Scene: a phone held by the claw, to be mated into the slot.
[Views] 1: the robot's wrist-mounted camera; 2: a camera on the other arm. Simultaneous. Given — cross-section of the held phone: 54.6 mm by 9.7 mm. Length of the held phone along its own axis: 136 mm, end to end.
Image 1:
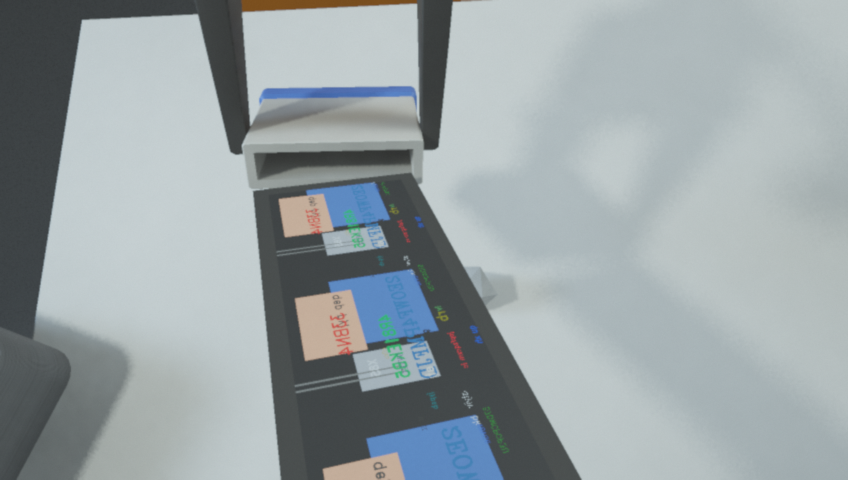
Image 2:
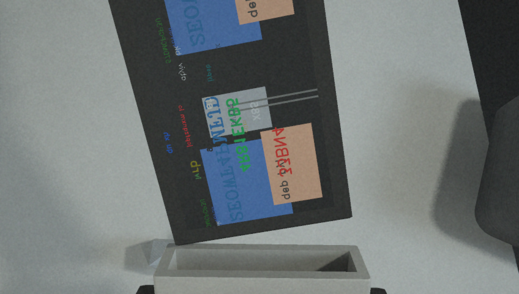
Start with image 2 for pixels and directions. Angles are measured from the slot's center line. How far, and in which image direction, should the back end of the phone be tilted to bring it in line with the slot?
11.0° to the right

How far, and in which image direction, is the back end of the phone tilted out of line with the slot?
11.0° to the left

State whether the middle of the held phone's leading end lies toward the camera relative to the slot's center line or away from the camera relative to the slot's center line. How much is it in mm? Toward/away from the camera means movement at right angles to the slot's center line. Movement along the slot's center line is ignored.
Away, 7.1 mm

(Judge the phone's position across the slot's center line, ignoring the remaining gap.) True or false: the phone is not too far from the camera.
False

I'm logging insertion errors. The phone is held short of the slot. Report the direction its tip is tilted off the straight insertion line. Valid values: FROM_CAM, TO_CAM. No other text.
TO_CAM

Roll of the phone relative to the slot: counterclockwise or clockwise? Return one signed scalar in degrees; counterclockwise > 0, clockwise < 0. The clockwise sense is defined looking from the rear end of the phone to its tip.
0.0
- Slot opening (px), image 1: (335, 164)
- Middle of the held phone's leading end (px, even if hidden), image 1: (335, 192)
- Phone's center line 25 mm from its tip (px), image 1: (347, 230)
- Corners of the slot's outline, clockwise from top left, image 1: (253, 152), (413, 149), (413, 176), (257, 180)
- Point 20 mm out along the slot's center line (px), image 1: (332, 189)
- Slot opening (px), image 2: (262, 259)
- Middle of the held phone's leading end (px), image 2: (263, 225)
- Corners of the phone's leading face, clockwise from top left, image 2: (184, 232), (344, 206), (349, 218), (179, 245)
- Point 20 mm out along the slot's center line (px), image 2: (262, 200)
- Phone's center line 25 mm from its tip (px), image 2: (247, 151)
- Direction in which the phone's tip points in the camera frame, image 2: [0.18, 0.95, 0.26]
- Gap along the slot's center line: 7.5 mm
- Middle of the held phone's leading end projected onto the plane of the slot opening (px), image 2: (262, 246)
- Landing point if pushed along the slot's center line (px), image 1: (335, 183)
